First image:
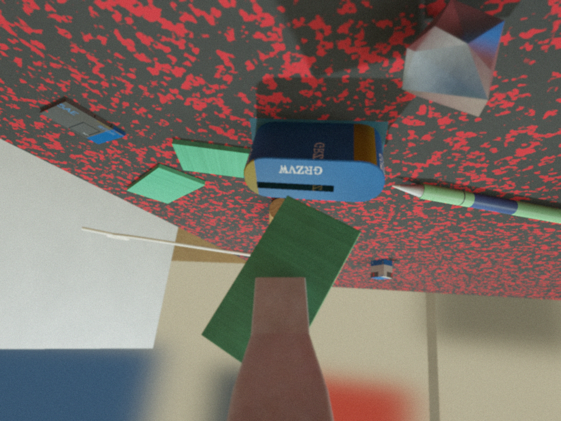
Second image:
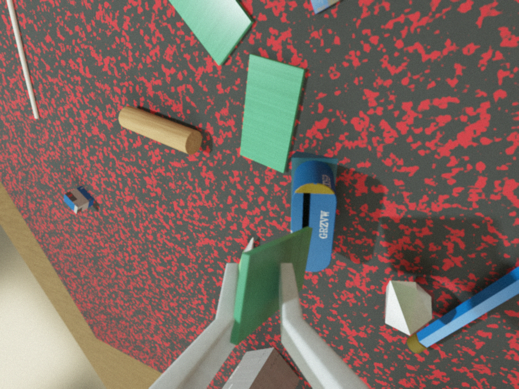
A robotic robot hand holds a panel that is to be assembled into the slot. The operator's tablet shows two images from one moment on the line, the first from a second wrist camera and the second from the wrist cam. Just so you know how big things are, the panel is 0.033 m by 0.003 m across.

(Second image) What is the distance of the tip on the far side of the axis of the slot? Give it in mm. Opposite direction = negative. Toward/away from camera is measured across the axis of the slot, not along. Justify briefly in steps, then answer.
The second image: tip at [304, 258], slot at [305, 220]
The first image: tip at [323, 213], slot at [294, 186]
Let g be the gap along the axis, d the offset away from the second image's camera, and s the offset to the right in the second image
s ≈ -0.1 mm
In the second image it looks 19.4 mm out along the axis: 0.58 g + 0.82 d = 19.4
In the first image it looks 8.8 mm out along the axis: 0.68 g - 0.12 d - 0.72 s = 8.8
Solving: g = 15.1 mm, d = 13.0 mm
=> 13.0
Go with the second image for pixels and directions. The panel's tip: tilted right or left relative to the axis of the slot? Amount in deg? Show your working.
Tip at [304, 258]
50 mm back along its center line: [257, 288]
If it were straight, that would be at [303, 347]
The difference has a component of 46.0 px left
At about 2.64 px/mm, that's 46.0 / 2.64 = 17.4 mm
Its tail end leans asin(17.4 / 50) = 20° that way, so its tip points right
=> right, 20 degrees
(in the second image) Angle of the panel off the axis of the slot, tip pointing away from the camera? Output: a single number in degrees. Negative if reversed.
27
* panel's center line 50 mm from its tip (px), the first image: [257, 326]
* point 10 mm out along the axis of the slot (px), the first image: [292, 203]
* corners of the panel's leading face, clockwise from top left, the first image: [287, 195], [361, 231], [360, 233], [288, 197]
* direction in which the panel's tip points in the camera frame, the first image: [0.51, -0.82, 0.25]
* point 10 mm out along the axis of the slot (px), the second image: [305, 231]
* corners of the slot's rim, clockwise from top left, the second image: [303, 192], [310, 193], [308, 245], [301, 244]
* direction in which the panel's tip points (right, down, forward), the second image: [0.48, -0.06, 0.88]
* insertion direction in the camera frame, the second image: [0.13, -0.51, 0.85]
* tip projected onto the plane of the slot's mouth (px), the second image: [305, 239]
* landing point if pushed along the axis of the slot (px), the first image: [325, 188]
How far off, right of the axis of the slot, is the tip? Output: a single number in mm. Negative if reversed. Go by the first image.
13.0
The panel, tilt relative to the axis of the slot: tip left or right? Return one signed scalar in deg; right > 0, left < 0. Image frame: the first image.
23
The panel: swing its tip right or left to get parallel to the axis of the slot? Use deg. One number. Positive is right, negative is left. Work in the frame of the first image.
-23
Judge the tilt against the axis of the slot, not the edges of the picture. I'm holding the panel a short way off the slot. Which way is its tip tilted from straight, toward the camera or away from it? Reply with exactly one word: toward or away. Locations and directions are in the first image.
toward
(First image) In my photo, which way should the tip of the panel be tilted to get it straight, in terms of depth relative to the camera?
Away from the camera
